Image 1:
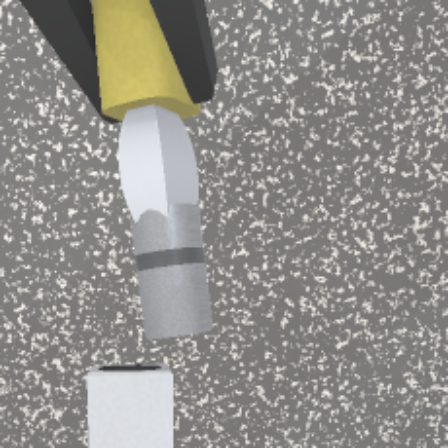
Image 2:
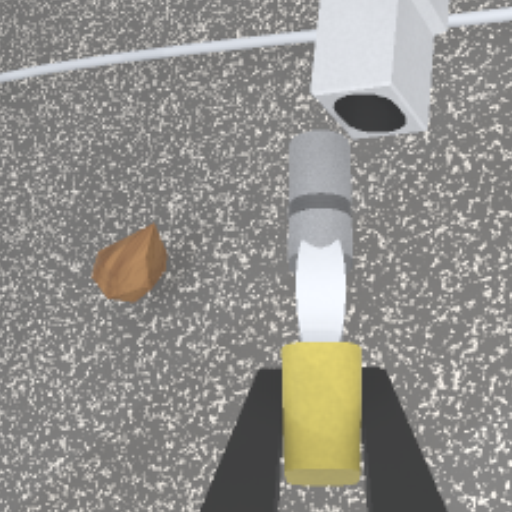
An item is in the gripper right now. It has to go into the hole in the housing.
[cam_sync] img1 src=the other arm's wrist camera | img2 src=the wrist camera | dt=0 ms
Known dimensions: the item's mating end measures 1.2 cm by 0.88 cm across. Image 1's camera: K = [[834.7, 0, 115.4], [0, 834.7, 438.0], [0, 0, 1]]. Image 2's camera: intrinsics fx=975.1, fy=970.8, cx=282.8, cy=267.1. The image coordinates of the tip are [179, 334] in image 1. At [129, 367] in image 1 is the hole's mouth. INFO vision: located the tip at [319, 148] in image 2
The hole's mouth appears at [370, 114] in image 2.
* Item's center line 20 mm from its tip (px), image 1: [162, 195]
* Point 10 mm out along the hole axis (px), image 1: [128, 299]
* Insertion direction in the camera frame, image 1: [0.02, 0.99, 0.16]
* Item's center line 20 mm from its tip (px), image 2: [320, 278]
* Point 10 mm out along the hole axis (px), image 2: [364, 178]
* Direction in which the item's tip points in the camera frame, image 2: [0.00, -0.94, 0.34]
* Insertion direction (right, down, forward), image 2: [0.10, -0.95, 0.30]
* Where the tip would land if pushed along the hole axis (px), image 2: [322, 119]
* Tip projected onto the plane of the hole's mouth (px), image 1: [179, 366]
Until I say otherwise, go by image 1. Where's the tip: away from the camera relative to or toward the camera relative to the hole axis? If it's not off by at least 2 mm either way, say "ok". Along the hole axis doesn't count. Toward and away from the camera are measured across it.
ok
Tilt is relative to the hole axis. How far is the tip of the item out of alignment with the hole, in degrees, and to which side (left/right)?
6 degrees, right
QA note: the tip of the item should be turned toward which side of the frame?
Left
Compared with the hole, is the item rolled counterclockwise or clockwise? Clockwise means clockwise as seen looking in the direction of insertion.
Clockwise
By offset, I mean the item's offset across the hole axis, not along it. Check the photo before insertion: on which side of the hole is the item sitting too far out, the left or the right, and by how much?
The right, 7.4 mm
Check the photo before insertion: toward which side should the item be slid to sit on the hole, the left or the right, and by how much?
The left, 7.4 mm
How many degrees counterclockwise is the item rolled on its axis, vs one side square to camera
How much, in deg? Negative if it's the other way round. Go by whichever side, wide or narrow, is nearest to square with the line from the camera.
-21
